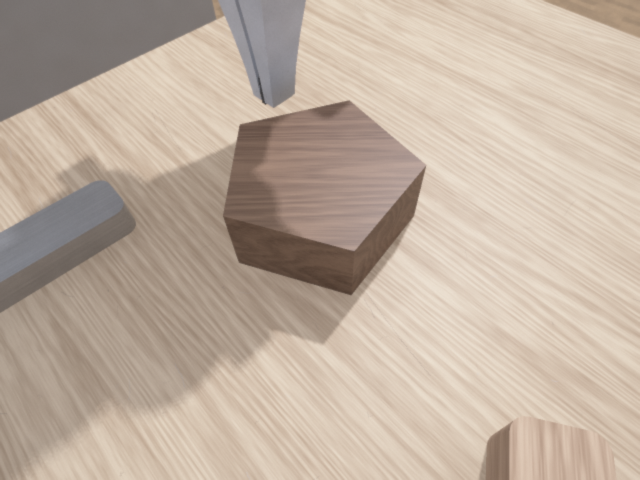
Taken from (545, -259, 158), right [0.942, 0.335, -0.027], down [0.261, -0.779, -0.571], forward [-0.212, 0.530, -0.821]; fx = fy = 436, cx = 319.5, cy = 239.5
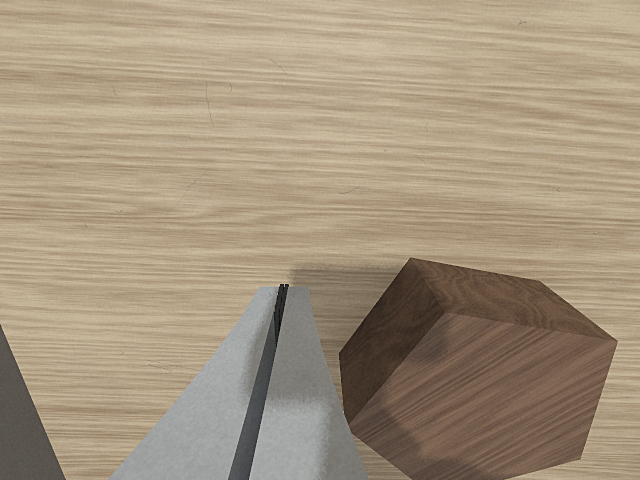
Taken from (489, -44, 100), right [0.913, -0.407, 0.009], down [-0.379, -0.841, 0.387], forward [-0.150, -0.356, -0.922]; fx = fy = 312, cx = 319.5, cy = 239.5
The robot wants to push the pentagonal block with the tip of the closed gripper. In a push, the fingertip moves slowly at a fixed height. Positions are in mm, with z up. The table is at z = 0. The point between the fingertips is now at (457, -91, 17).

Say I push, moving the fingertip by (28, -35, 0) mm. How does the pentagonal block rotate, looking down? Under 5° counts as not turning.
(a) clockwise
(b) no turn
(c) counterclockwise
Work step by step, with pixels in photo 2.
The push goes from (285, 304) to (403, 353).
In photo 2, it goes mostly right.
The center of mass is at (460, 374).
The push's line passes through the center of mass.
Pushing right, through the center of mass, slides it with almost no turn.
Answer: b
